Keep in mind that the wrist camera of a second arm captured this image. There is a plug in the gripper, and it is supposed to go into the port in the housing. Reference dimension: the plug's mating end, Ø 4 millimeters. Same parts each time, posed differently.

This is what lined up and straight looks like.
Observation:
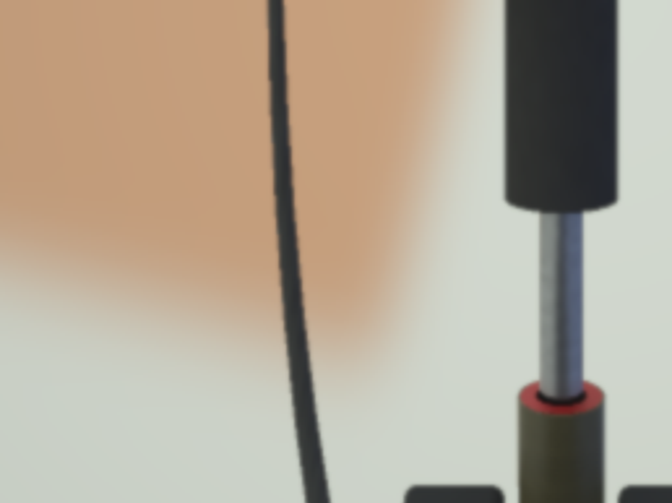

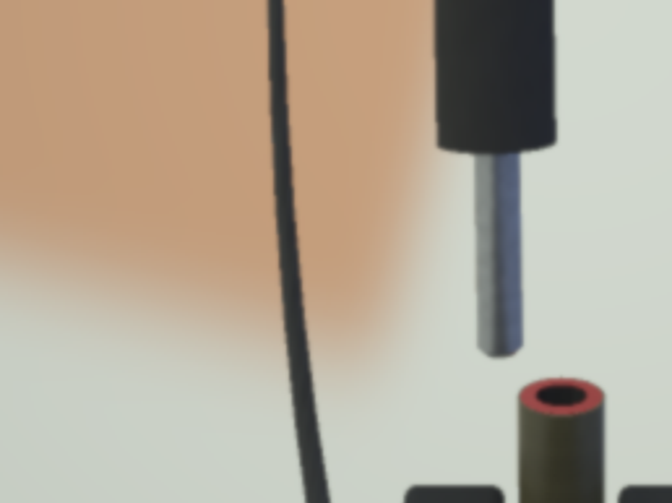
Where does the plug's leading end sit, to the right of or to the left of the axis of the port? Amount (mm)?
Left, 5.3 mm
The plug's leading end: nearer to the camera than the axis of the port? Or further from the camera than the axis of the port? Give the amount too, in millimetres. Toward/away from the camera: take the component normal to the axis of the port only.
Nearer, 5.3 mm

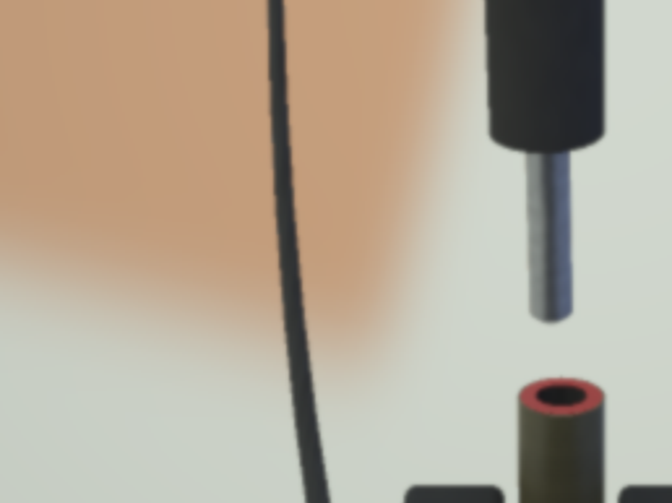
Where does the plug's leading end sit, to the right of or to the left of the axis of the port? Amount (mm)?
Left, 0.9 mm
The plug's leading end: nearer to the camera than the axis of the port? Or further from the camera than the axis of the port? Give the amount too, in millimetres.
Further, 0.8 mm

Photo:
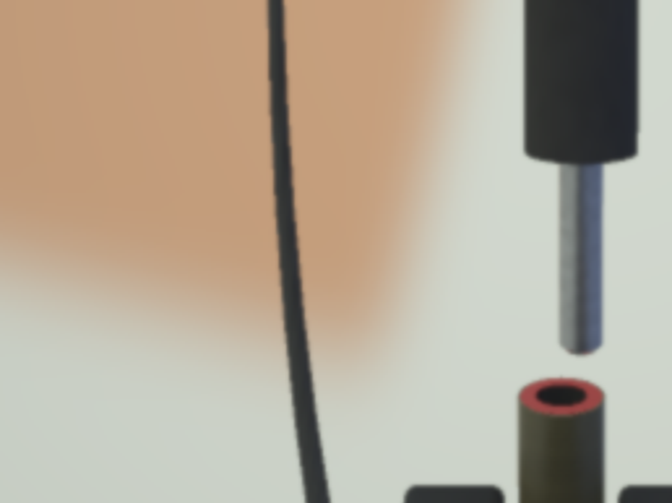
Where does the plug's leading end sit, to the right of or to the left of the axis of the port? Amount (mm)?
Right, 1.8 mm
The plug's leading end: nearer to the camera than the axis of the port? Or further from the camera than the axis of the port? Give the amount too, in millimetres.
Nearer, 0.3 mm

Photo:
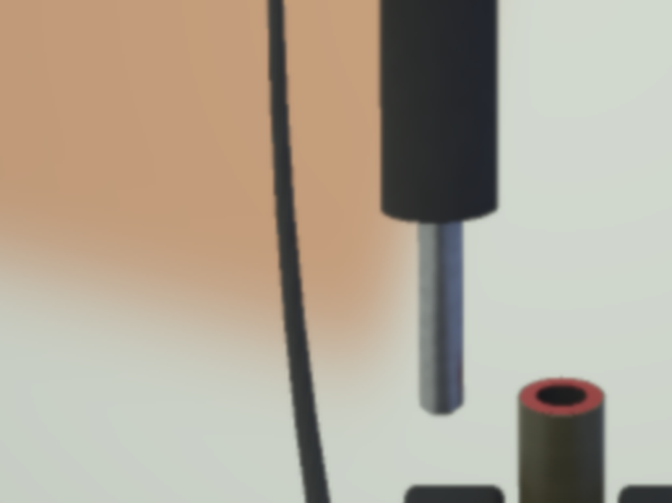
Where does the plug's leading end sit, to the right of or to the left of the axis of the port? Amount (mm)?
Left, 10.7 mm
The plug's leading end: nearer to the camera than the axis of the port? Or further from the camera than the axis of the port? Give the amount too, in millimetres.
Nearer, 2.4 mm

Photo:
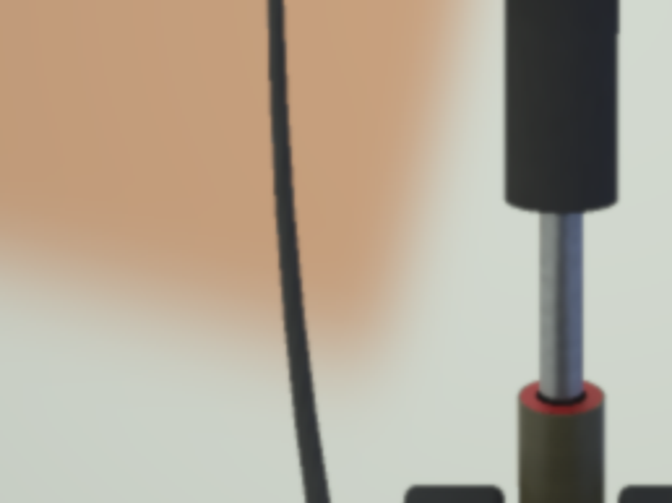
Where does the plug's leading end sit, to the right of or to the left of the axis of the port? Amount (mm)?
0.0 mm
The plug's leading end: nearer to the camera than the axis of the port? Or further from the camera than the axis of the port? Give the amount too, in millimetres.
Nearer, 0.2 mm

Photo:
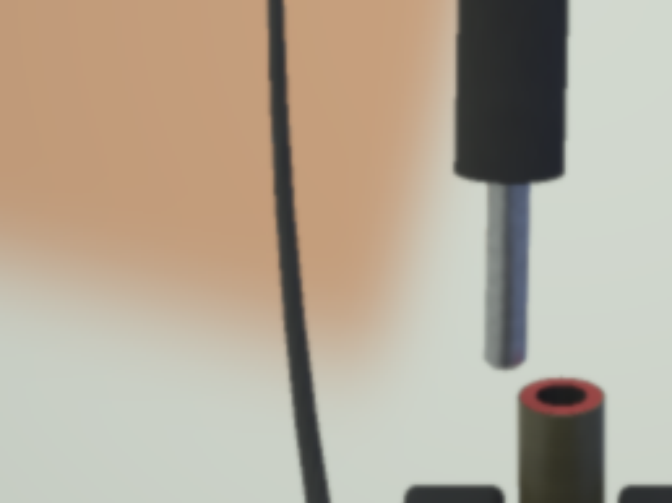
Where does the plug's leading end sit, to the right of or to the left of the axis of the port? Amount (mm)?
Left, 5.2 mm
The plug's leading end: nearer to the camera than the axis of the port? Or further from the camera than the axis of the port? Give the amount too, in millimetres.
Further, 2.3 mm

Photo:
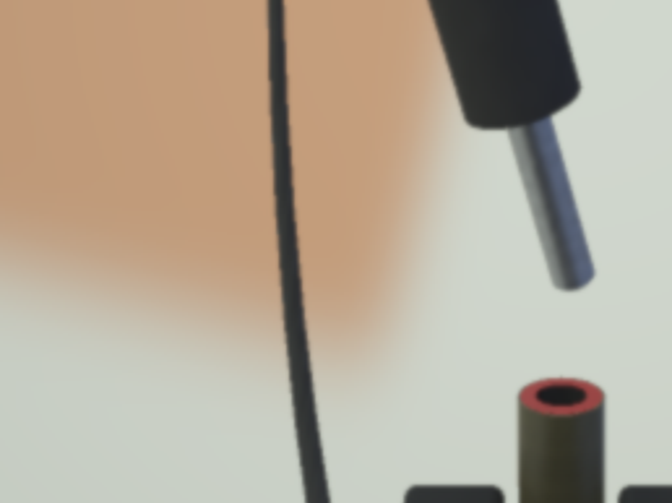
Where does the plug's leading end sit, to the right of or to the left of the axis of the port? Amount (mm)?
Right, 1.2 mm
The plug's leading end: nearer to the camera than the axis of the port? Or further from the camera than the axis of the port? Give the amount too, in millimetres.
Nearer, 1.6 mm
